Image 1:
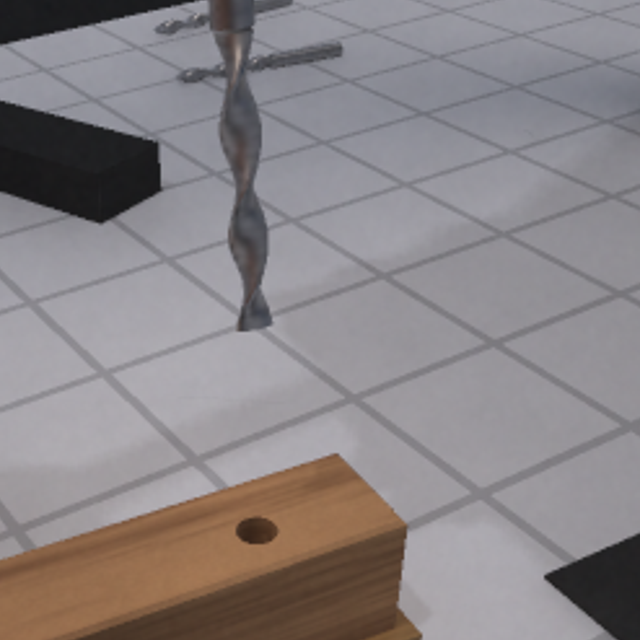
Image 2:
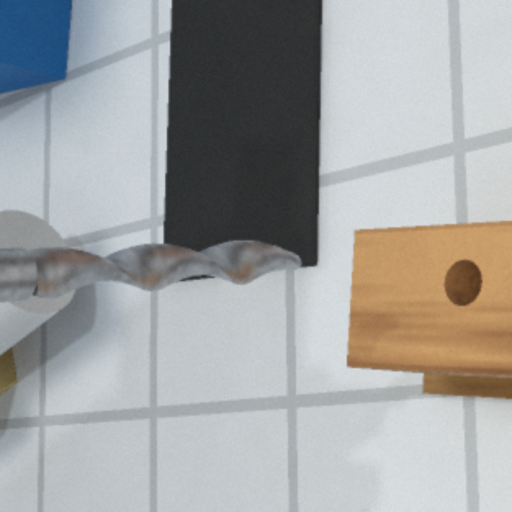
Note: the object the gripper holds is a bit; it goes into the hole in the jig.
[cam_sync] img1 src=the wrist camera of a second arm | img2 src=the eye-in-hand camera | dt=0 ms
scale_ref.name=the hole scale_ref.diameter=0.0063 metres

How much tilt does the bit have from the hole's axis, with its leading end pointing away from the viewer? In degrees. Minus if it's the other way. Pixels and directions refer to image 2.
1
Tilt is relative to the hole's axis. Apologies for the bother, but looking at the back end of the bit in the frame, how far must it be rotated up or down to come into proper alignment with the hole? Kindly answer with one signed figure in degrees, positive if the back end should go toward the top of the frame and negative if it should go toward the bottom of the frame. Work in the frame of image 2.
+9°
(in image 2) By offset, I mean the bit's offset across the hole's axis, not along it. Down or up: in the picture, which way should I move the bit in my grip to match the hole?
up
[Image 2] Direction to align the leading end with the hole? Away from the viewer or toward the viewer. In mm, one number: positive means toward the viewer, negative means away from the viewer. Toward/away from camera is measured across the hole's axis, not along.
-0.2
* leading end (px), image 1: [254, 326]
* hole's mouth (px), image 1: [256, 530]
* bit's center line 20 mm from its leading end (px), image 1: [243, 168]
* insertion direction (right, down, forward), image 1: [0.05, 0.75, 0.66]
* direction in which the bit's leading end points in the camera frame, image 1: [0.11, 0.83, 0.55]
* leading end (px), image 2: [286, 260]
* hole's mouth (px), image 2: [463, 282]
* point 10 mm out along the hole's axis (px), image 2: [416, 274]
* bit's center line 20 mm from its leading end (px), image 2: [149, 267]
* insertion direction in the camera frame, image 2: [0.69, 0.11, 0.71]
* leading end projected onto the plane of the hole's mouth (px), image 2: [462, 289]
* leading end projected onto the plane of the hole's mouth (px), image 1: [253, 527]
